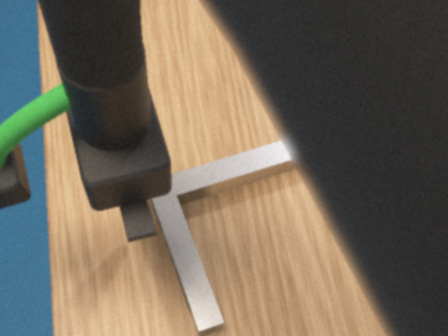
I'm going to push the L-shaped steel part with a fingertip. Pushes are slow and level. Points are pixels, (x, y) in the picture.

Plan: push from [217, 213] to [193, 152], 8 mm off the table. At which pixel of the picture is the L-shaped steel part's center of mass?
[218, 207]

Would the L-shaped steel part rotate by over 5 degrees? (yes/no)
no
